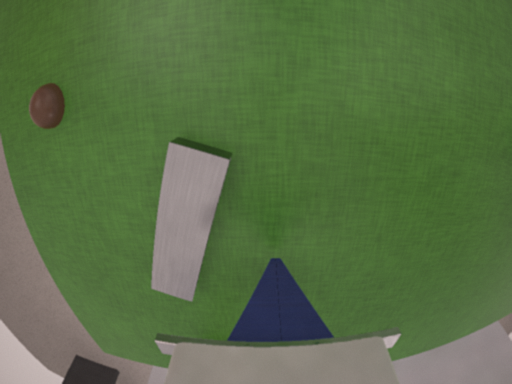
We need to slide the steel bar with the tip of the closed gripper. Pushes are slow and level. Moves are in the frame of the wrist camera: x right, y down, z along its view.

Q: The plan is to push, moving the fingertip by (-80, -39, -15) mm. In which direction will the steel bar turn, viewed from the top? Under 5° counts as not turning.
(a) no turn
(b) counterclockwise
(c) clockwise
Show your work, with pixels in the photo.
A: The push goes from (275, 259) to (162, 208).
In the photo, it goes mostly left.
The center of mass is at (183, 232).
The push's line passes above the center of mass.
Pushing left, above the center of mass, turns it counterclockwise.
Answer: b

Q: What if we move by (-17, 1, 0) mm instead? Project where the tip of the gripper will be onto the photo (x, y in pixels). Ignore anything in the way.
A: (252, 261)
